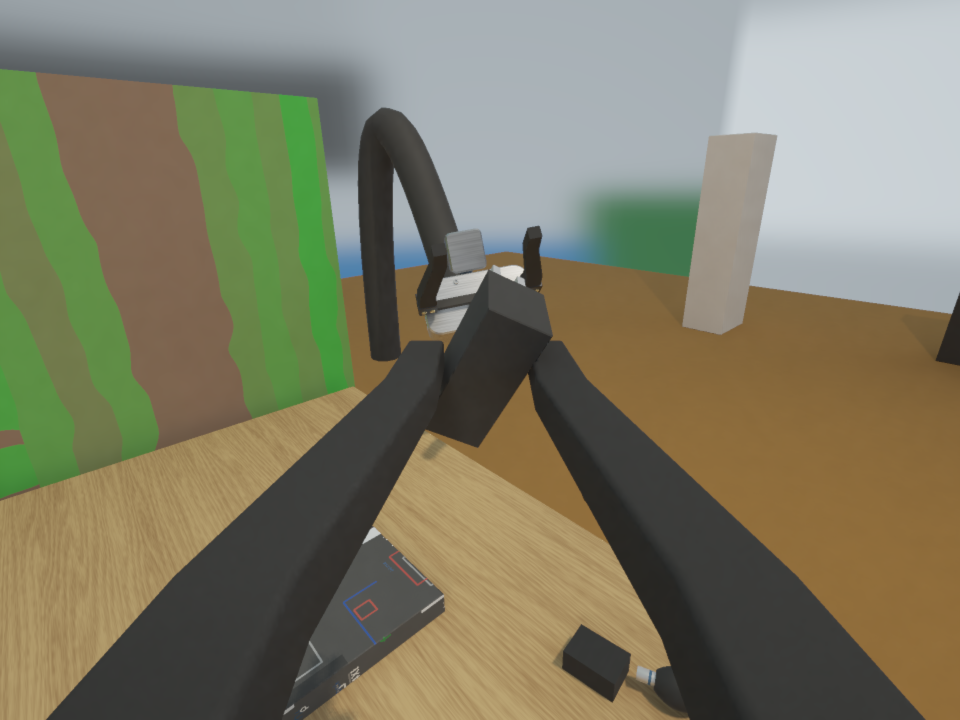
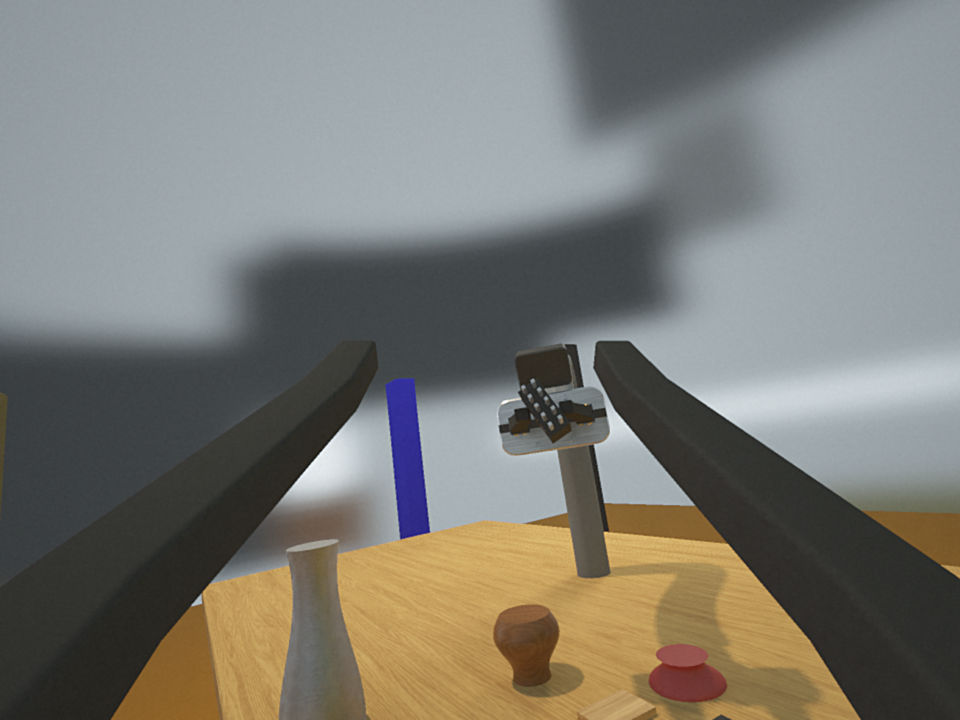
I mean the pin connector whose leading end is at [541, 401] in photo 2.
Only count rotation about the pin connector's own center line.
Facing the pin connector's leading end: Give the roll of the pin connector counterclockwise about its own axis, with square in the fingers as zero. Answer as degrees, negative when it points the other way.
26
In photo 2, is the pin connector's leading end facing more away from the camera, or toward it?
Toward
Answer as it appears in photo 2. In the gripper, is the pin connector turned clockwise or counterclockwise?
Counterclockwise
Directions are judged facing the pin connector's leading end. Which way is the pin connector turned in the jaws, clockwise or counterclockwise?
Counterclockwise
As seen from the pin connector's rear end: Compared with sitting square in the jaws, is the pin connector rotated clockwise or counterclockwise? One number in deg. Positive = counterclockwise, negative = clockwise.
-26
